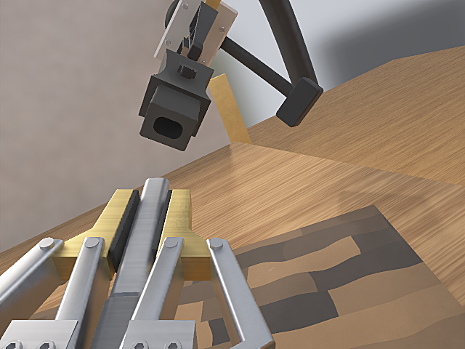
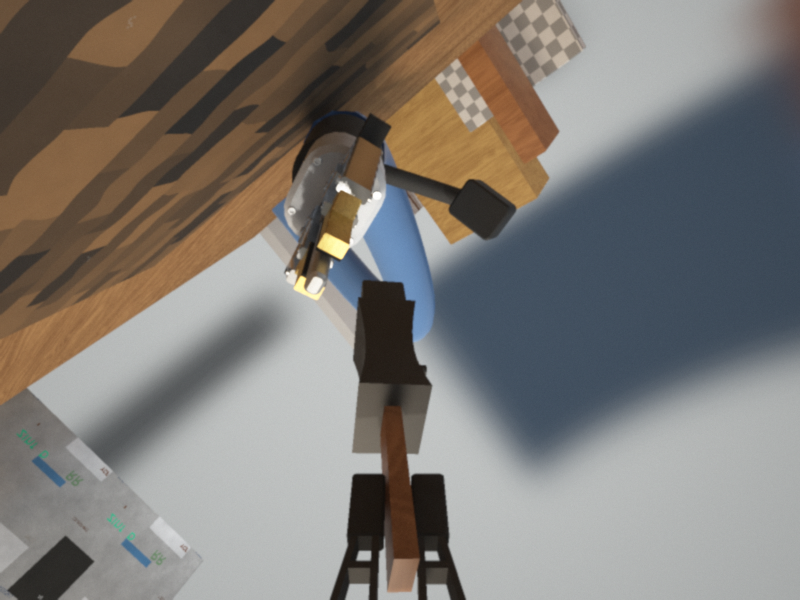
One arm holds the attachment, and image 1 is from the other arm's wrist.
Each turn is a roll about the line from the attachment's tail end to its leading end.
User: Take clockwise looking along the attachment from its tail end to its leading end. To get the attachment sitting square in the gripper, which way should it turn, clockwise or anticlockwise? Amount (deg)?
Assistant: 6° anticlockwise
